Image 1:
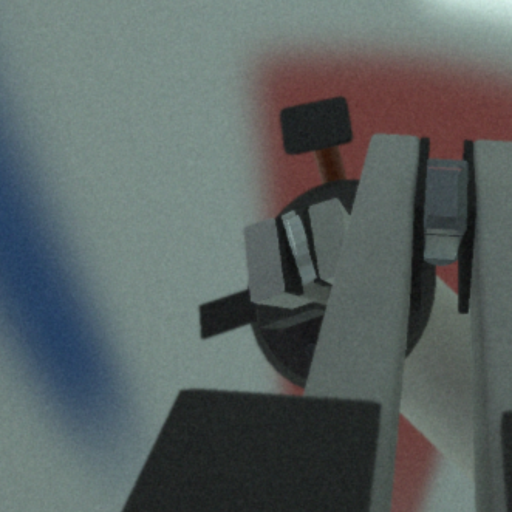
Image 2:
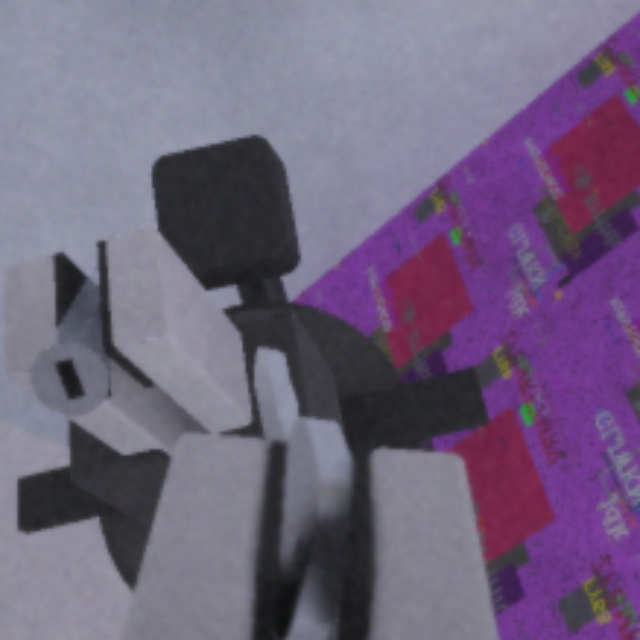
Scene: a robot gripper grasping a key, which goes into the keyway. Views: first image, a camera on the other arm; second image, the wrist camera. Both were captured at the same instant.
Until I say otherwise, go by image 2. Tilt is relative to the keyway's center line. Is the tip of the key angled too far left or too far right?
Too far left
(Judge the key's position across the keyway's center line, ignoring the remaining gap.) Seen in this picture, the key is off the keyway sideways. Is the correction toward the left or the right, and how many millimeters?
Toward the left, 25 mm
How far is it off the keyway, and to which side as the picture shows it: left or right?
25 mm to the right
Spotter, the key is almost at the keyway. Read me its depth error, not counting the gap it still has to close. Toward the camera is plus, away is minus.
+19 mm
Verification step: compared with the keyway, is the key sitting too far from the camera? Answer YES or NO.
NO
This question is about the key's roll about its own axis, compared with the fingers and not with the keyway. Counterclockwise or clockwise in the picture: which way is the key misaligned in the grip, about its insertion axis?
clockwise
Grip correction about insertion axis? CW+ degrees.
-9°
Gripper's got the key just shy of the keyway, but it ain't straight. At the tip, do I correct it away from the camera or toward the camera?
Toward
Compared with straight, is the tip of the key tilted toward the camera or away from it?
The tip is tilted 6° away from the camera.
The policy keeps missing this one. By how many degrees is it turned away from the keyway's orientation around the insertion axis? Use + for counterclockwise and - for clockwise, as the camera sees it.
-30°
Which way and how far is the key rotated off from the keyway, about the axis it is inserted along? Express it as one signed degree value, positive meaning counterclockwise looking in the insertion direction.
-30°
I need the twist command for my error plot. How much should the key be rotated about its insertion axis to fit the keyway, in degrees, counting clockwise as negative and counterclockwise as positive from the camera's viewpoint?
30°
